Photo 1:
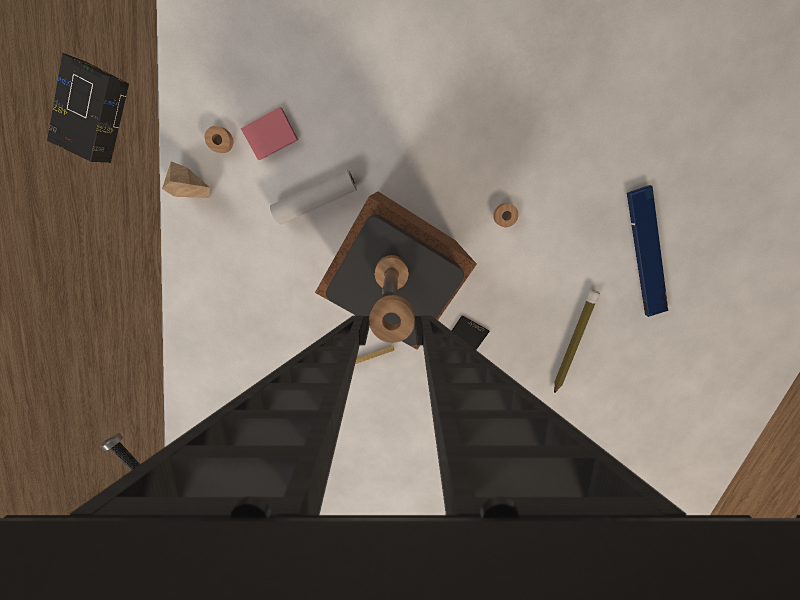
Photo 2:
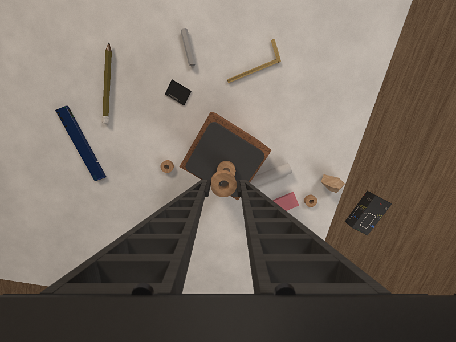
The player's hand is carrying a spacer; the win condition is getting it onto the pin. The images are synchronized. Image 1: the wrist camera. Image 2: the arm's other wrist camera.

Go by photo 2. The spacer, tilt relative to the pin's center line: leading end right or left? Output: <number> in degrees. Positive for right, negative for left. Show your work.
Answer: Leading end at (223, 181)
10 mm back along its center line: (223, 186)
If it were straight, that would be at (223, 186)
The difference has a component of 1.0 px right
At about 1.34 px/mm, that's 1.0 / 1.34 = 0.7 mm
Its back end leans asin(0.7 / 10) = 4° that way, so its leading end points left
Final answer: -4
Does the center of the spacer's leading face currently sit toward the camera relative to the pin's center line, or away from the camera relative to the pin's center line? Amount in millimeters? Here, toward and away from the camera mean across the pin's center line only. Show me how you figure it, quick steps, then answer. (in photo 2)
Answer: Photo 2: leading end at (223, 181), pin at (225, 185)
Photo 1: leading end at (393, 316), pin at (389, 298)
Let g be the gap along the axis, d the offset away from photo 2's camera, and s the offset to the right in photo 2
s ≈ -2.1 mm
In photo 2 it looks -3.0 mm out along the axis: 0.33 g + 0.94 d + 0.02 s = -3.0
In photo 1 it looks 7.6 mm out along the axis: 0.32 g - 0.95 d + 0.04 s = 7.6
Solving: g = 7.2 mm, d = -5.7 mm
Final answer: toward, 5.7 mm
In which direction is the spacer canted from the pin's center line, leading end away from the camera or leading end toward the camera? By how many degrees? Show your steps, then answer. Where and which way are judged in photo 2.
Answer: If it were straight, the spacer would be seen about 18° from end-on
It's seen about 21° from end-on
Its back end leans 21 - 18 = 3° away from the camera, so its leading end points toward the camera
Final answer: toward, 3 deg
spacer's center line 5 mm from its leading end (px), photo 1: (392, 319)
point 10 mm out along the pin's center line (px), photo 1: (388, 306)
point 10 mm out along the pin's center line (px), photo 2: (225, 189)
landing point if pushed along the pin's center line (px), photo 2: (223, 179)
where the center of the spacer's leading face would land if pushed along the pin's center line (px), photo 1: (393, 310)
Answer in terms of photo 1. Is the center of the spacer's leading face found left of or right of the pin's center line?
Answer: right
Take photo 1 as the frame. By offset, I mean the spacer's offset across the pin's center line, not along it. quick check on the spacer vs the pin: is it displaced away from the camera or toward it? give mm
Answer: away from the camera, 5.6 mm
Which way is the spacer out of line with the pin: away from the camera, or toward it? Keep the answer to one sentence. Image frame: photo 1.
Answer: It is out of line away from the camera.
